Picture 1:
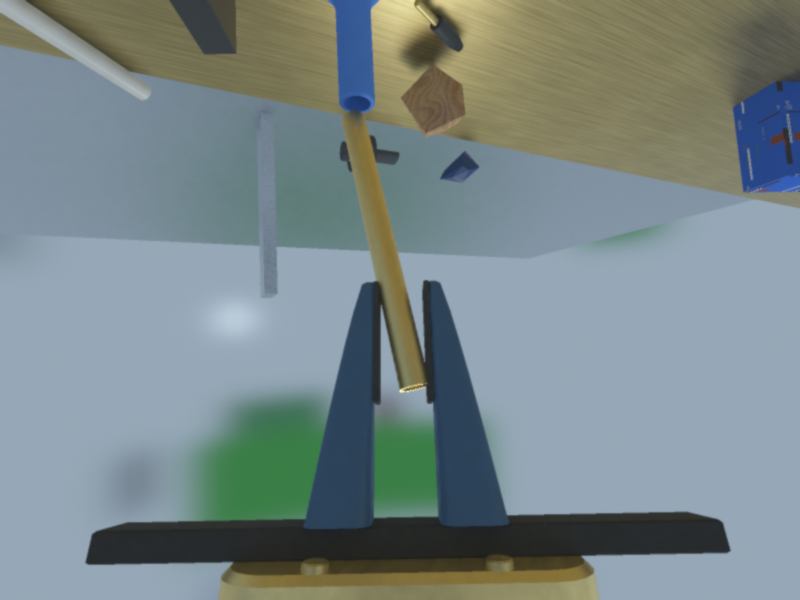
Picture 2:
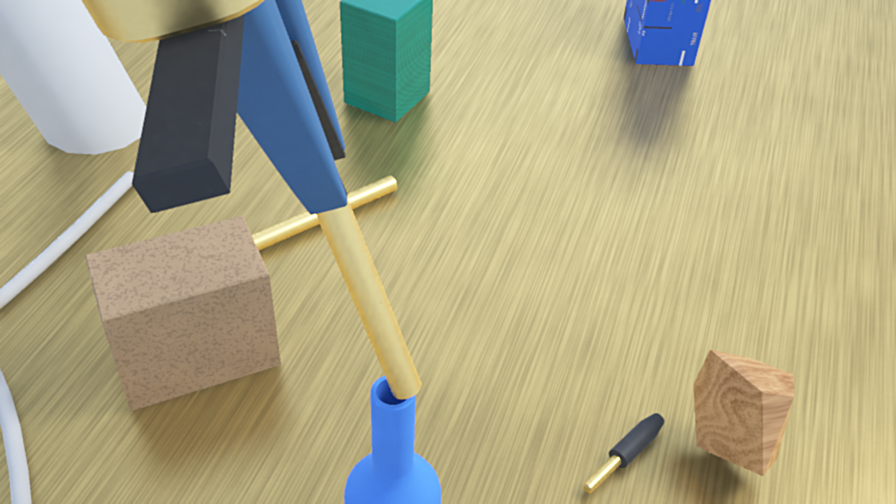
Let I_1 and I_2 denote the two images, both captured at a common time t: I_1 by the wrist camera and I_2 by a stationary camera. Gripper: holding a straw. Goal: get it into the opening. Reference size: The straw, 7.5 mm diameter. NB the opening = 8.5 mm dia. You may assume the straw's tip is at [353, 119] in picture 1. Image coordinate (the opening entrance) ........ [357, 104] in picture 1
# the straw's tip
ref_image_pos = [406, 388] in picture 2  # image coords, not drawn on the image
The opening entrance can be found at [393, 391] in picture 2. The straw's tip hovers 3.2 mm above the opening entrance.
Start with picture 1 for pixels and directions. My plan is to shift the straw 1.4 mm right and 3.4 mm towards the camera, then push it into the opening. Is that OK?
No. Swing the straw's tail end 8° left and 18° away from the camera, pivoting on its tip. Then make that move, and slide it straight in.

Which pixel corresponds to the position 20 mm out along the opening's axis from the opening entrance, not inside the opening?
[359, 166]

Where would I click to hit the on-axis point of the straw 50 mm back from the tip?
[384, 255]

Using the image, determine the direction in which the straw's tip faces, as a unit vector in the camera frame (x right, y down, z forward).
[-0.21, -0.91, 0.36]

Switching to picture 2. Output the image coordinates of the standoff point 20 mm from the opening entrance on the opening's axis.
[393, 338]

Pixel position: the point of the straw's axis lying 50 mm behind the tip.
[339, 224]

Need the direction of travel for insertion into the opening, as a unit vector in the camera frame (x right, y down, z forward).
[-0.04, 0.72, 0.69]

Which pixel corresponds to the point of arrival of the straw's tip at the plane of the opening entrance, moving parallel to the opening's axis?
[406, 396]

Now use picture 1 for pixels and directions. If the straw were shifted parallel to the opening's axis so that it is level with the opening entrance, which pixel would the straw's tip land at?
[353, 110]

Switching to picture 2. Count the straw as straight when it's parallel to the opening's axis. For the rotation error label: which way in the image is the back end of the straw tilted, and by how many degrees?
Left, 17°

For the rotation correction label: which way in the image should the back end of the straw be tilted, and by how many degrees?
Right, 17°
